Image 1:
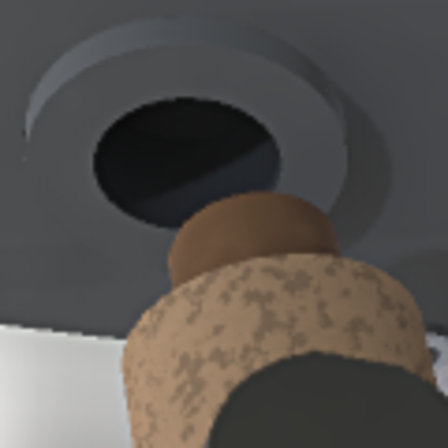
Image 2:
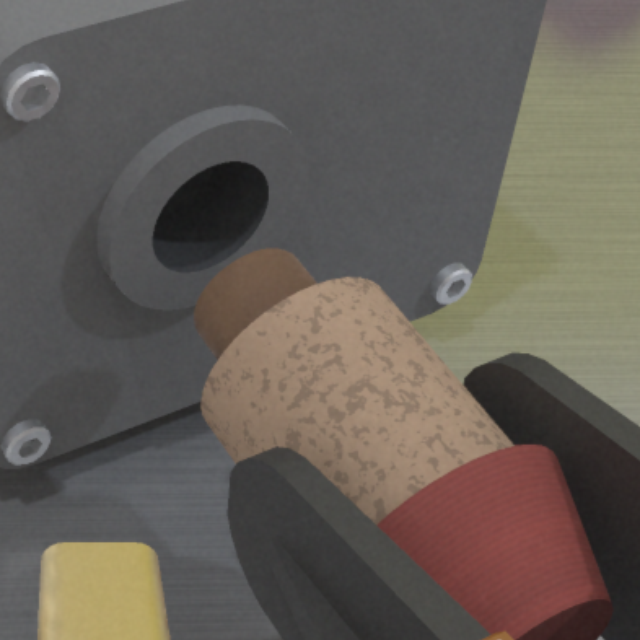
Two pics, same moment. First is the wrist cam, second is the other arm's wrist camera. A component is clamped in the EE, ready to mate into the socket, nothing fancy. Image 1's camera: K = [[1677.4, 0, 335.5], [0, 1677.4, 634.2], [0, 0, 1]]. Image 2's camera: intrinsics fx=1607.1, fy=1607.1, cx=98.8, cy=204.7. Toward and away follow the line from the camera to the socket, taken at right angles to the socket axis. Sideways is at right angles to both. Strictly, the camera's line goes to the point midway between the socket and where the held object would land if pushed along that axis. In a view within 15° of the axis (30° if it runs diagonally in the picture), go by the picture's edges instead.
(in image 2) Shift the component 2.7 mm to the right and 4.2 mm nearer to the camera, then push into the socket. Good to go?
Not yet. Tilt the component's back end 3° to the right and 5° nearer to the camera, pivoting on its tip. Then make that move, and guide it straight in.
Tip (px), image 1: [252, 247]
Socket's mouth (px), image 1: [187, 167]
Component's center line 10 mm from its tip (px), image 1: [272, 349]
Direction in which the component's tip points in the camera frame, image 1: [-0.18, -0.89, 0.42]
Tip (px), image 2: [244, 291]
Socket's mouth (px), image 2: [211, 218]
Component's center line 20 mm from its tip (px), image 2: [346, 424]
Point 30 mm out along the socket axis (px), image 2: [369, 392]
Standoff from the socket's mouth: 7.6 mm
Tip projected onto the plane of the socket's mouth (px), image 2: [208, 251]
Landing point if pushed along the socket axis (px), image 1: [248, 175]

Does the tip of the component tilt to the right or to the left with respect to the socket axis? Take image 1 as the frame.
Left

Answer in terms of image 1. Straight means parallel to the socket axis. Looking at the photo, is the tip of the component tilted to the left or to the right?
To the left.
